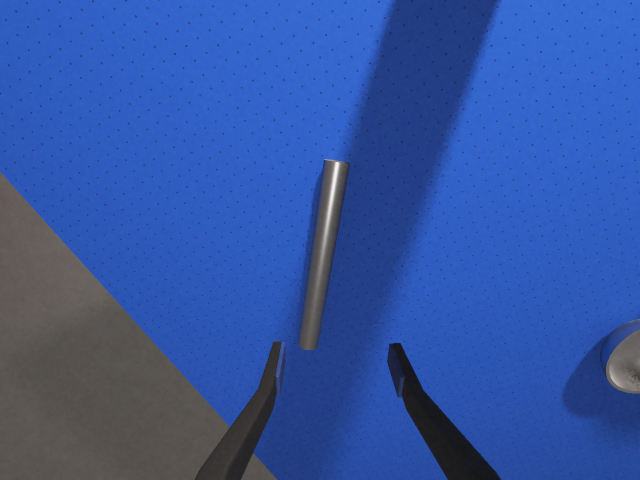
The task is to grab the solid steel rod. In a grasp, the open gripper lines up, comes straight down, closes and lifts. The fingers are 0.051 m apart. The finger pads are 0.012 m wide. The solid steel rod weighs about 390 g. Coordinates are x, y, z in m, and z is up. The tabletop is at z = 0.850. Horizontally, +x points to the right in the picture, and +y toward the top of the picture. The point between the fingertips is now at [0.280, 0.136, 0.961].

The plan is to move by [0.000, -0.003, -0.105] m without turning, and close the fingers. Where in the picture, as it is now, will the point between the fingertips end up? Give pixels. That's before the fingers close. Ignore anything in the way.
[329, 266]

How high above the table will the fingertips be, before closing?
0.007 m

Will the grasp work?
Yes

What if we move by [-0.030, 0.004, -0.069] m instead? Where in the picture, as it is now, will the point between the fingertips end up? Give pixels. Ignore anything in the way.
[290, 278]

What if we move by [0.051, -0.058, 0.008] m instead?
[429, 448]
